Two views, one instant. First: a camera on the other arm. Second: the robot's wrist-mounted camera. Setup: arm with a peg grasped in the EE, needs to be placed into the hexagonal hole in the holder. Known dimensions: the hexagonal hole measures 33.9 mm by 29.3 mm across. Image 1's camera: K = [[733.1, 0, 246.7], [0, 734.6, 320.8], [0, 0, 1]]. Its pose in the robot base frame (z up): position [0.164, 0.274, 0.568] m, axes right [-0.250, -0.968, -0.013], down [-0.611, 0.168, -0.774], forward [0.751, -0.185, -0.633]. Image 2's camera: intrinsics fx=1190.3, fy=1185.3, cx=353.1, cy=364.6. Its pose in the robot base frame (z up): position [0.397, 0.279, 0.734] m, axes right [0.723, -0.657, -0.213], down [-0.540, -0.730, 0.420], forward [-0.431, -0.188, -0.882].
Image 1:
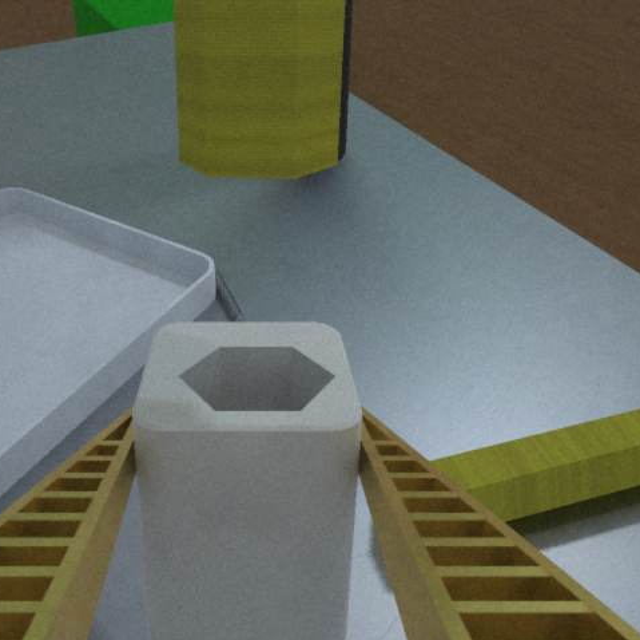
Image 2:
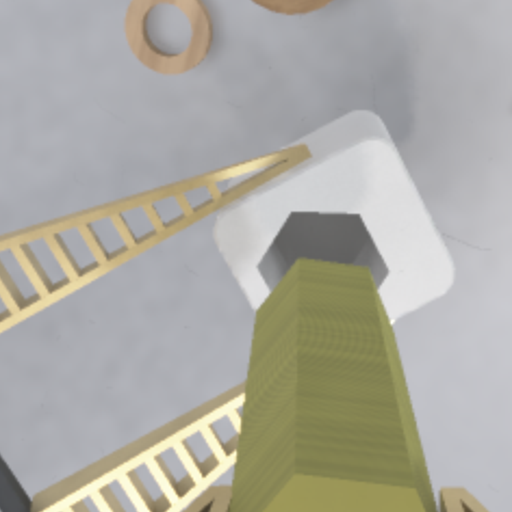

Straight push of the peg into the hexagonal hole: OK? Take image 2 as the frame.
No. Twist the peg 6 deg counterclockwise, as seen from its tail end. Then push it straight in.
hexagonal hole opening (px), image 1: (256, 376)
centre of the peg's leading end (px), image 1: (257, 163)
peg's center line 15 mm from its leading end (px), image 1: (257, 80)
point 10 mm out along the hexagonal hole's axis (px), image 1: (257, 333)
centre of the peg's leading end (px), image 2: (325, 320)
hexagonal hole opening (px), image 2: (323, 269)
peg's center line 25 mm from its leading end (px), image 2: (327, 355)
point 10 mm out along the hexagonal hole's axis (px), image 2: (323, 279)
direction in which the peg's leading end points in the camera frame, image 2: [-0.04, -0.32, 0.95]
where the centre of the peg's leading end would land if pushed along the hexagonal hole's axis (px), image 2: (322, 269)
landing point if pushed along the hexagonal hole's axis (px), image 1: (256, 376)
